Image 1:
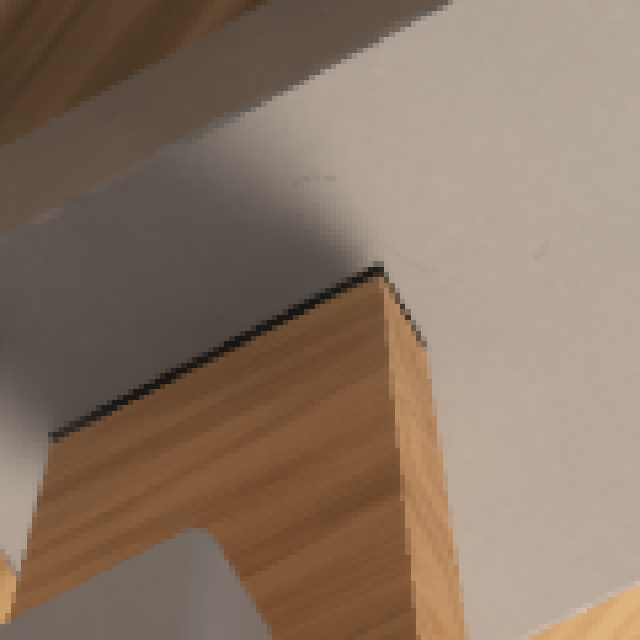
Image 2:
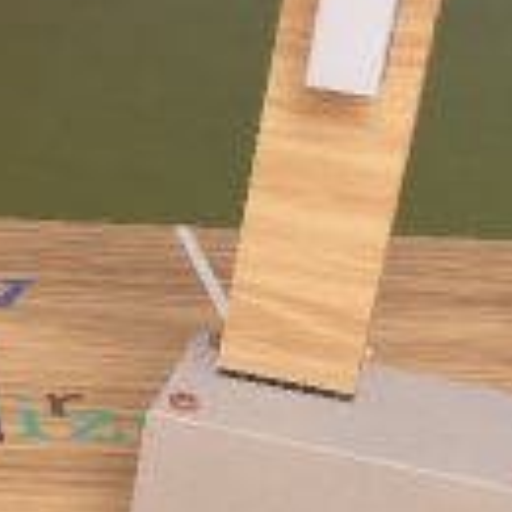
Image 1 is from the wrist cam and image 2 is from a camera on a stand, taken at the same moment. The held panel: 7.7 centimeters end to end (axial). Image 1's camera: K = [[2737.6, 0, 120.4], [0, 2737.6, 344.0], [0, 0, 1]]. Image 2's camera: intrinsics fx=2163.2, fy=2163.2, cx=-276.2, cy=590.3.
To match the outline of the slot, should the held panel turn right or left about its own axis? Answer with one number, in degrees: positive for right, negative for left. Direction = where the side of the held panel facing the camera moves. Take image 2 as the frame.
0
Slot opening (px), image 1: (236, 392)
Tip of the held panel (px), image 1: (237, 399)
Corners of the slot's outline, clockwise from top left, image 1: (48, 434), (379, 262), (428, 348), (98, 517)
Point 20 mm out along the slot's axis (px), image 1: (229, 500)
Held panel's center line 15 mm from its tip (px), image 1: (232, 479)
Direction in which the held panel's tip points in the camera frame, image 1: [0.06, -0.31, 0.95]
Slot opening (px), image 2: (286, 381)
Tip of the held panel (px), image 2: (287, 374)
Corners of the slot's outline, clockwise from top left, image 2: (222, 361), (358, 389), (352, 403), (214, 374)
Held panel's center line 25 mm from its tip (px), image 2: (312, 249)
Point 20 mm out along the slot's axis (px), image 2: (305, 282)
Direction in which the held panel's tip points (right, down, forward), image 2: [-0.05, 0.86, 0.50]
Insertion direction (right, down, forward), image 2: [-0.05, 0.86, 0.50]
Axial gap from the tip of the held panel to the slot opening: 1.5 mm
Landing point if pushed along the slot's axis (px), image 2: (286, 382)
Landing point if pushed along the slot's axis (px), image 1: (237, 392)

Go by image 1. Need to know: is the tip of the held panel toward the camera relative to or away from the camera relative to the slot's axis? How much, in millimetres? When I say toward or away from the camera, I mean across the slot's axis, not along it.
0.0 mm
